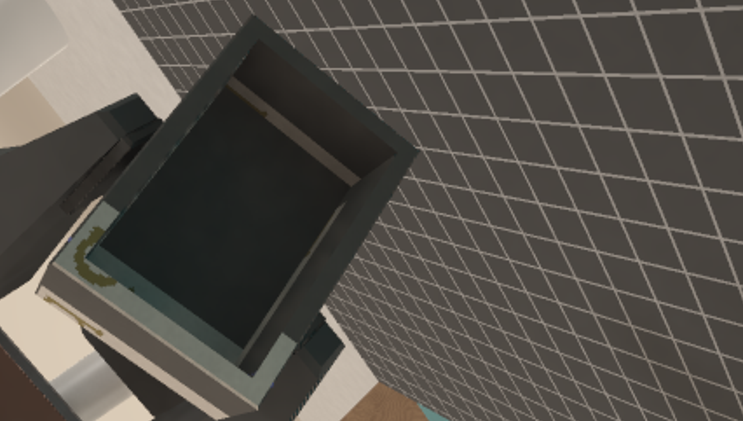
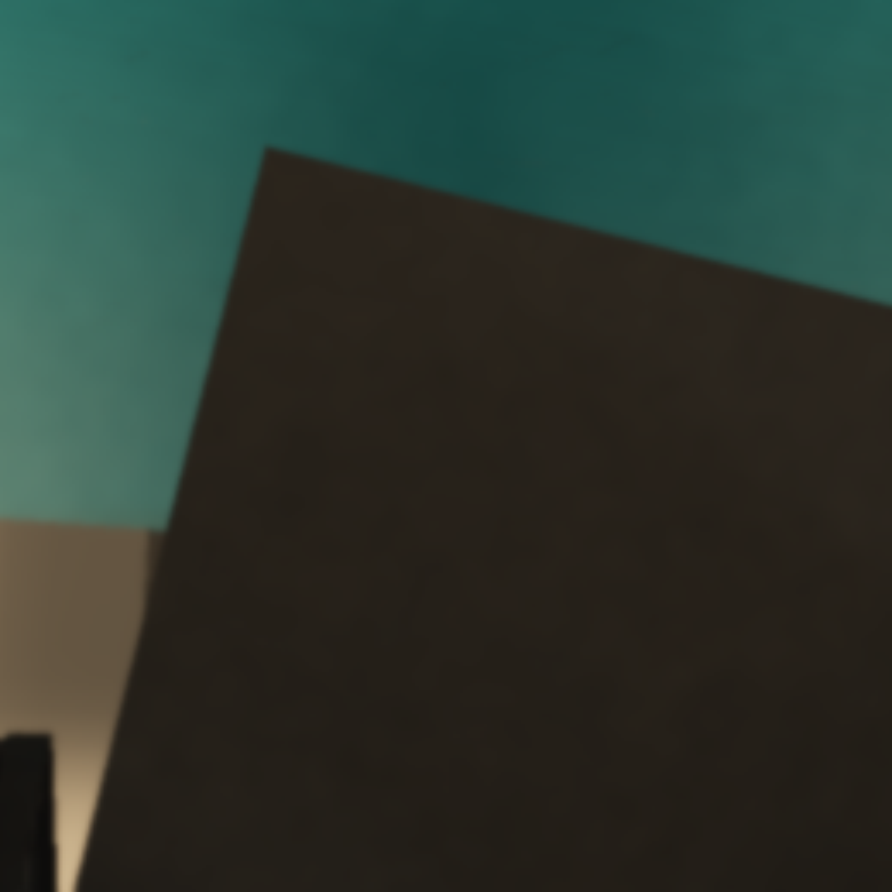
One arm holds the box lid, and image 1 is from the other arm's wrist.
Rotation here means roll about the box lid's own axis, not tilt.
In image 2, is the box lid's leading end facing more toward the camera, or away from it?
away
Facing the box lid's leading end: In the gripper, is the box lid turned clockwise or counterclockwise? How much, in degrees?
counterclockwise, 14°
